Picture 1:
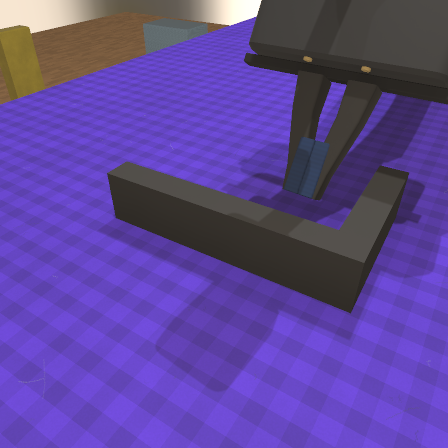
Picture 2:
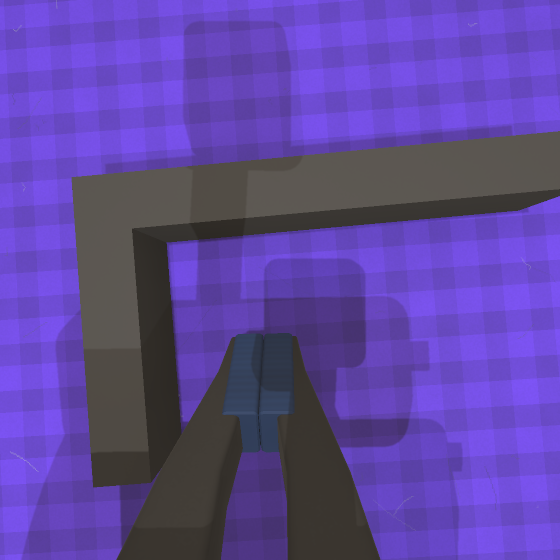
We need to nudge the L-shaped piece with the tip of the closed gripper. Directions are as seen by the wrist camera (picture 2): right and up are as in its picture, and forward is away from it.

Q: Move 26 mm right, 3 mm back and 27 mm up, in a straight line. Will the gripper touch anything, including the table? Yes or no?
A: No

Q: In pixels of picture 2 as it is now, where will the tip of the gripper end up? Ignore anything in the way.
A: [344, 272]

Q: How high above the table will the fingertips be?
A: 22 mm

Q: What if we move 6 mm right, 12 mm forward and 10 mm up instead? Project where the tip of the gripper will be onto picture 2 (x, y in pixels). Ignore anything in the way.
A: [282, 318]

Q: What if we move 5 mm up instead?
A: [264, 335]

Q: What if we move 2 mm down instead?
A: [264, 358]
